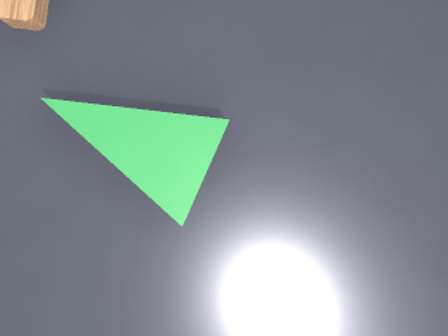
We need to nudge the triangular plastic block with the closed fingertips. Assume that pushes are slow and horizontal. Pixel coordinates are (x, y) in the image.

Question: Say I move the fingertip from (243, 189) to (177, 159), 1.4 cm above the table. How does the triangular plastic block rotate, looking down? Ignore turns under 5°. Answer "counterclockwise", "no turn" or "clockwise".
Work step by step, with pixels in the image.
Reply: In the image, it goes mostly left.
The center of mass is at (151, 147).
The push's line passes through the center of mass.
Pushing left, through the center of mass, slides it with almost no turn.
Answer: no turn
